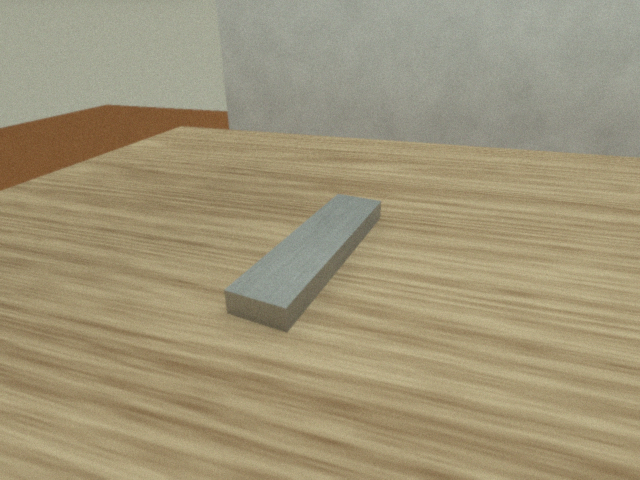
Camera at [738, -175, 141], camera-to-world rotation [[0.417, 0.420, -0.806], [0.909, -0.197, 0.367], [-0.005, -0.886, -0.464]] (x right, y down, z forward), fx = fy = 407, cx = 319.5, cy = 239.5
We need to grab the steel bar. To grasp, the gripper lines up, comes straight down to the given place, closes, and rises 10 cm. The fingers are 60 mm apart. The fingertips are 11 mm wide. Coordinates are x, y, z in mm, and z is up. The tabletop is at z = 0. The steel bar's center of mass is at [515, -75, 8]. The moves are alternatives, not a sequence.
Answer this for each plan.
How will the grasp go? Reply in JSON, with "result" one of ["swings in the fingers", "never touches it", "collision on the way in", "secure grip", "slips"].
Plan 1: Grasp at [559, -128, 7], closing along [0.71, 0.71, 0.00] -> {"result": "swings in the fingers"}
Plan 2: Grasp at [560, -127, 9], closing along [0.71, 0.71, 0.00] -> {"result": "swings in the fingers"}
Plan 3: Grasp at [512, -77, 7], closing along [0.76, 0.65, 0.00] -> {"result": "secure grip"}
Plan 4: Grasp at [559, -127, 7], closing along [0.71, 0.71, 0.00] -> {"result": "swings in the fingers"}
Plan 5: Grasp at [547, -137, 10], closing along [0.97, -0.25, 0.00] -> {"result": "slips"}
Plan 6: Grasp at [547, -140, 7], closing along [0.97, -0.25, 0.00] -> {"result": "slips"}
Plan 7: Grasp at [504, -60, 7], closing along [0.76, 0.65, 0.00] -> {"result": "secure grip"}
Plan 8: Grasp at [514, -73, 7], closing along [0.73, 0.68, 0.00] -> {"result": "secure grip"}
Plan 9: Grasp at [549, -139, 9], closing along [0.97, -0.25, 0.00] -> {"result": "slips"}
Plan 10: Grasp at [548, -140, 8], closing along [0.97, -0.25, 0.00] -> {"result": "slips"}
